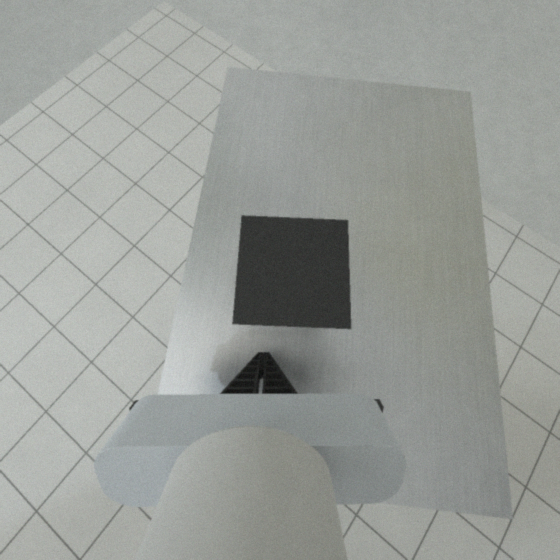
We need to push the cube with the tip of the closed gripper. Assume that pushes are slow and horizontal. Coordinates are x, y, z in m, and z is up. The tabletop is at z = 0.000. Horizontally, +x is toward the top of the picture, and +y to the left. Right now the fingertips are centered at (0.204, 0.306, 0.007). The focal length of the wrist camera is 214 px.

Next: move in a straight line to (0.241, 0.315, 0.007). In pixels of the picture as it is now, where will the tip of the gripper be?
(253, 308)

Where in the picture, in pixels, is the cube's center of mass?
(290, 280)

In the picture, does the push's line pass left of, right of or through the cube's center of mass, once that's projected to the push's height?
Left of it

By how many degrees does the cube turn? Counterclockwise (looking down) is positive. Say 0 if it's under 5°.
-14
